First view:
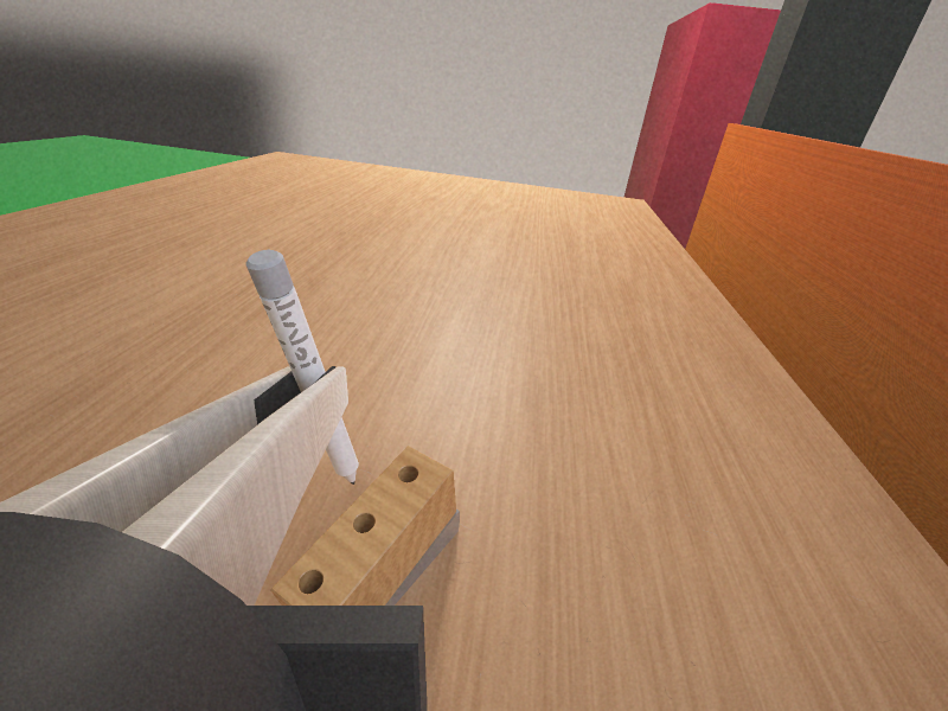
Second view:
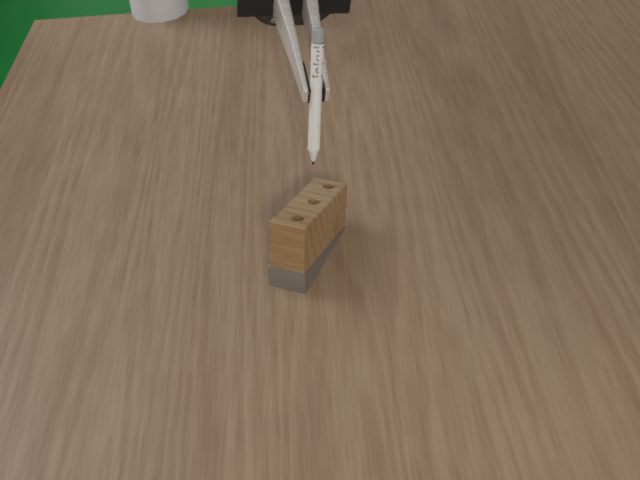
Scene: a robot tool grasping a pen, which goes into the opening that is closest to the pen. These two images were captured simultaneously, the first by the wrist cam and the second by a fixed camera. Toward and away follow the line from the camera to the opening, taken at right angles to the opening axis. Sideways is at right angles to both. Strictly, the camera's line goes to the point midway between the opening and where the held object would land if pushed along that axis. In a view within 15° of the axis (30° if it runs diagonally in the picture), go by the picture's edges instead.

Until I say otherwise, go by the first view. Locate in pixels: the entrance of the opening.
(363, 522)
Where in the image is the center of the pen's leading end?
(353, 483)
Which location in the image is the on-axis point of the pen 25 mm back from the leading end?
(339, 448)
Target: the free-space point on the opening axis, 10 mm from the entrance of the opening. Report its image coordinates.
(360, 511)
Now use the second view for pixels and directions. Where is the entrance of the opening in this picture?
(314, 201)
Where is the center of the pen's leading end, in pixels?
(313, 164)
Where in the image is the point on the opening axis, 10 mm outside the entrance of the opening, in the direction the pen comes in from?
(314, 190)
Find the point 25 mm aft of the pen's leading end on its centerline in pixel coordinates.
(314, 135)
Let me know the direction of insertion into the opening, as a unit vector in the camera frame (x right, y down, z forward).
[-0.03, 0.88, 0.47]
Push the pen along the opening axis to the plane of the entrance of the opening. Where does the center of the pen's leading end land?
(312, 201)
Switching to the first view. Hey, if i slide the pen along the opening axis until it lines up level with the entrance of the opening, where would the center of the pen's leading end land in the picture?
(366, 523)
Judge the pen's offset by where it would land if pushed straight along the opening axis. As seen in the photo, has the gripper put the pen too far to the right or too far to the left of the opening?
It has put it too far to the right.
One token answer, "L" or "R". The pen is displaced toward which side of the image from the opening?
R
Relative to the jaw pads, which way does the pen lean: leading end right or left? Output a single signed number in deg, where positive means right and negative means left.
+2
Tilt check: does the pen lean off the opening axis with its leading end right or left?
right
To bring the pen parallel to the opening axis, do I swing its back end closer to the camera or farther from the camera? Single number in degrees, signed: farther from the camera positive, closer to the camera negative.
+1
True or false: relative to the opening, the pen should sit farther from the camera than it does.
True
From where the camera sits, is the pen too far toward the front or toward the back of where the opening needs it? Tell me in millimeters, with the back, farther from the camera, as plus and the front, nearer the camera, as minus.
-1.1 mm
